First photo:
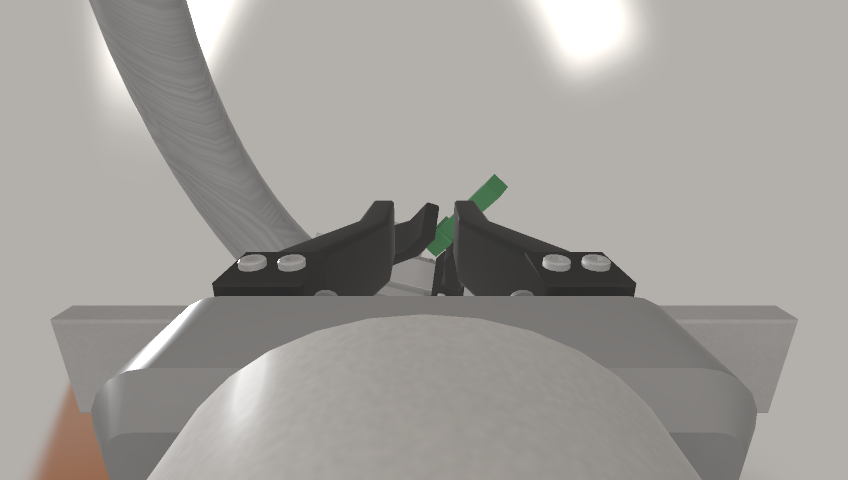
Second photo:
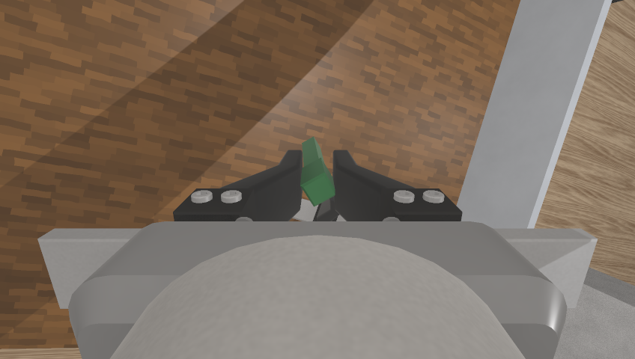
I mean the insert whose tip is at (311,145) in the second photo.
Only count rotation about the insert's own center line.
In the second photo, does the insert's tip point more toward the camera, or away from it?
Away
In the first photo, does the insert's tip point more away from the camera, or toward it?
Toward
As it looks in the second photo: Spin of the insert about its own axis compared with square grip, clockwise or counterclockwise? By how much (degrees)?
Counterclockwise, 29 degrees
